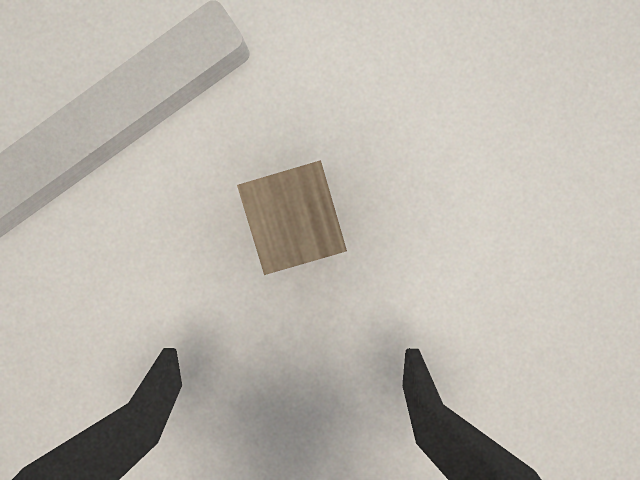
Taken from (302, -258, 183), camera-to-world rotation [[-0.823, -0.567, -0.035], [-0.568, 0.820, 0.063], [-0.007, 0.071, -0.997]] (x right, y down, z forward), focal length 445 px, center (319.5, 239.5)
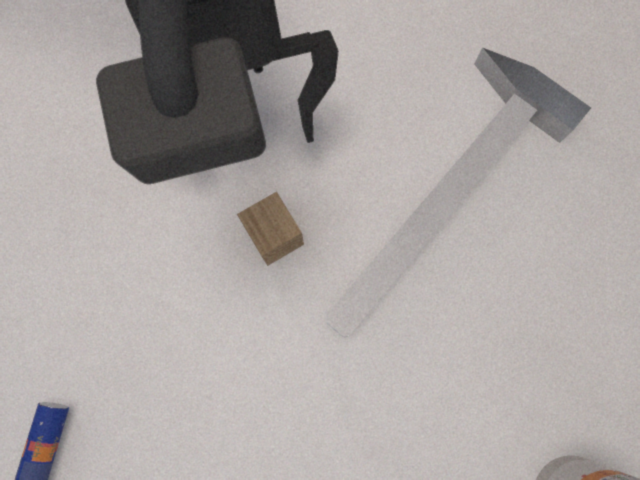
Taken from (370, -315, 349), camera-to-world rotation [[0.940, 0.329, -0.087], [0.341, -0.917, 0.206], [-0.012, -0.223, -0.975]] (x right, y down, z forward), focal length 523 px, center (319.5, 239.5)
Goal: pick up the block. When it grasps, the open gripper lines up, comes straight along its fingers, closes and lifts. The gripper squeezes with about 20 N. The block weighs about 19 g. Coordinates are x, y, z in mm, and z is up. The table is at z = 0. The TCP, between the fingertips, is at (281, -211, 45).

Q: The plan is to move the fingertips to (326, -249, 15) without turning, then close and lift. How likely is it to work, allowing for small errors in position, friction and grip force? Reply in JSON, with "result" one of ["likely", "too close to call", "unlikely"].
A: {"result": "likely"}

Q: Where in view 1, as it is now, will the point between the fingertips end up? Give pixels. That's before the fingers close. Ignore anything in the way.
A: (255, 192)

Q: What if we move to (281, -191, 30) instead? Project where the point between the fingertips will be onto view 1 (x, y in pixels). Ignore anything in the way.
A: (262, 398)

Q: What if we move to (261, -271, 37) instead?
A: (447, 248)

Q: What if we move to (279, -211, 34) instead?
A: (298, 360)
